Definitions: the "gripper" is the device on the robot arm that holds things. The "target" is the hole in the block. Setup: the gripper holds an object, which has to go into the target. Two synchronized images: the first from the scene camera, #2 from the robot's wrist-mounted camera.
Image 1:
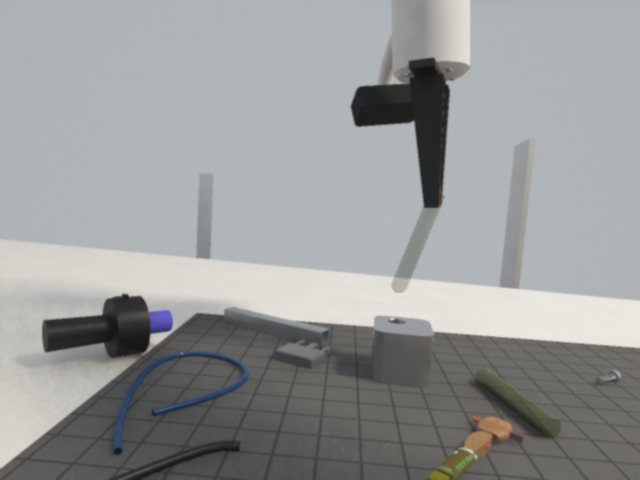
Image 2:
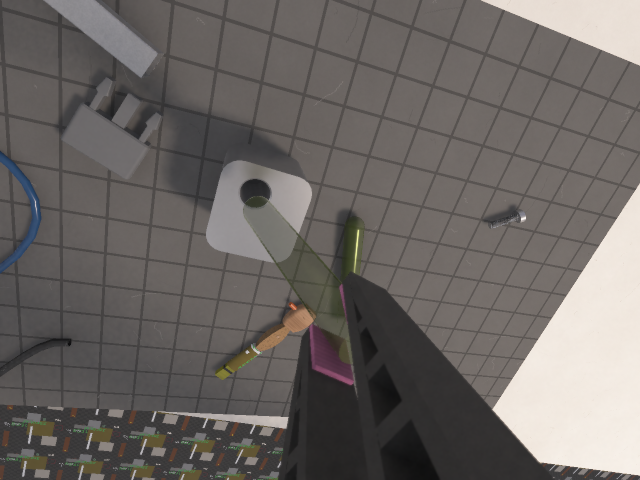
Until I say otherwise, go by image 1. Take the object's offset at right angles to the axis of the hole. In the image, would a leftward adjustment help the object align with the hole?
No
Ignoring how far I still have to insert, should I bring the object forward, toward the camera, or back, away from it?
I should bring it forward.
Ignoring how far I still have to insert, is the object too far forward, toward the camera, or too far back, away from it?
It's too far back.
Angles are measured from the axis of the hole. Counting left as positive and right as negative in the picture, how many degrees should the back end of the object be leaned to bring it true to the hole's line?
17°
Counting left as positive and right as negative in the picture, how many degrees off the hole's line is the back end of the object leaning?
-17°
